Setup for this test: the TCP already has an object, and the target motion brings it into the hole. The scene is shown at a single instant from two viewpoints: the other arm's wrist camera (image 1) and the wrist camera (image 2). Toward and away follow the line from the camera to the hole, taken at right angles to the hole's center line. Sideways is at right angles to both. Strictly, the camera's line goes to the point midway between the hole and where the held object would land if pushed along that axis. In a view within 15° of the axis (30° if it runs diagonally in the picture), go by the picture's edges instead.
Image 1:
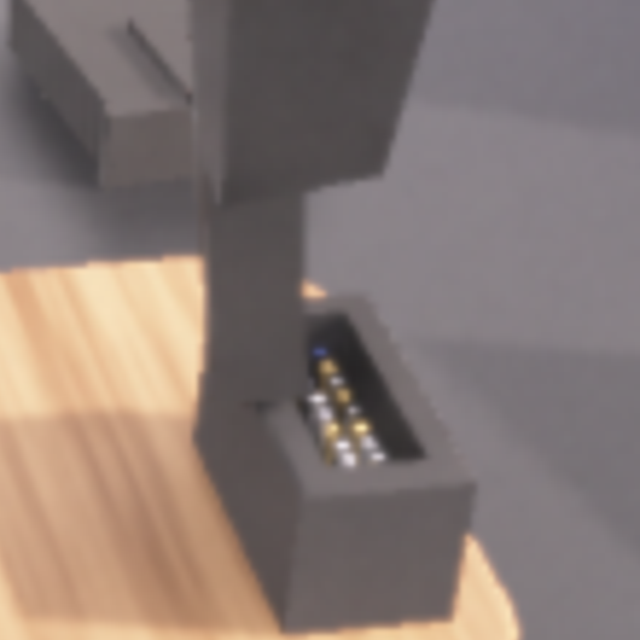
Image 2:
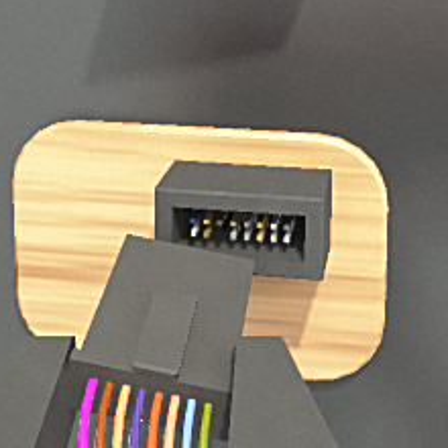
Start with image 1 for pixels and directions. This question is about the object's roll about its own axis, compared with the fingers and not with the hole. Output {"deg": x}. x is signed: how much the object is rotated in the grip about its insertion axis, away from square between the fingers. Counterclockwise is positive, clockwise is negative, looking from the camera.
{"deg": -11}
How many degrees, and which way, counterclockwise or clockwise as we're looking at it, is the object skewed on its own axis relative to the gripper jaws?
11 degrees clockwise
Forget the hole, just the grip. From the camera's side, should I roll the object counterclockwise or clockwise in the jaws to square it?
counterclockwise
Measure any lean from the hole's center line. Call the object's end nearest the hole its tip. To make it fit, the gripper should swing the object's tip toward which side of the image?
Left
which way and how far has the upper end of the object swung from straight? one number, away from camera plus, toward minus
-7°
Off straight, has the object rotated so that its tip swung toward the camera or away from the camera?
Away from the camera
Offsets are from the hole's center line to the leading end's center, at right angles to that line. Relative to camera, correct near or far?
Near
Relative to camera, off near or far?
Far
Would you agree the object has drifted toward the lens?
No
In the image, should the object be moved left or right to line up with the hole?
Right
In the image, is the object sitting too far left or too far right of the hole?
Left
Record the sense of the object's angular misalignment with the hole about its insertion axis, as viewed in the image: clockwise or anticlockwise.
clockwise
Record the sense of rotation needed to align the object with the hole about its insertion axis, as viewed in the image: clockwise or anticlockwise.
anticlockwise
